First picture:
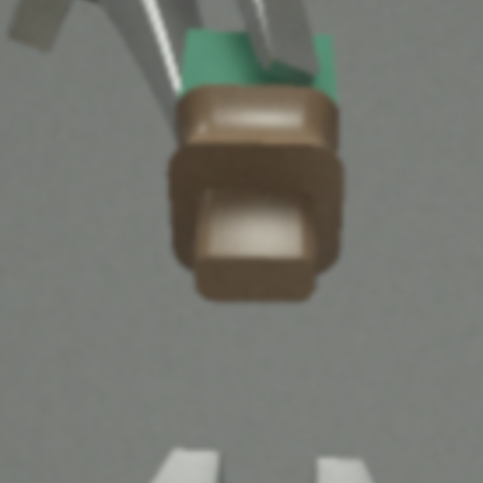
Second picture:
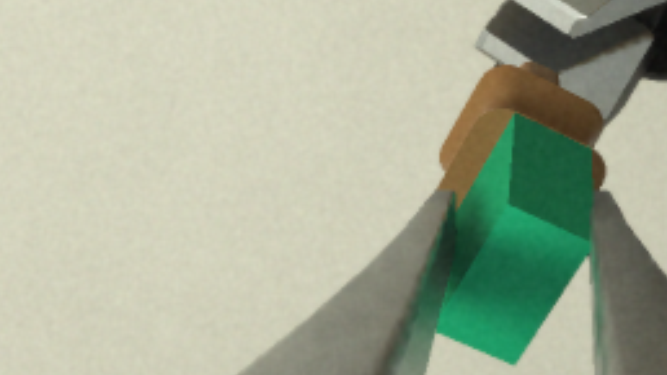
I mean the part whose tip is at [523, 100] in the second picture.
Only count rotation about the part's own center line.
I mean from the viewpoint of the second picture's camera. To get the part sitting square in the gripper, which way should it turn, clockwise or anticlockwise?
Anticlockwise

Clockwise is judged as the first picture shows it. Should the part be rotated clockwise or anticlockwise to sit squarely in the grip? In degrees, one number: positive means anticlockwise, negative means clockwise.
-28

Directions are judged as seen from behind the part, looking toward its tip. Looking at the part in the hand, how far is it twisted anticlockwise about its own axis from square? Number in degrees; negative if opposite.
-28

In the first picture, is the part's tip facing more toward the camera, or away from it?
Toward
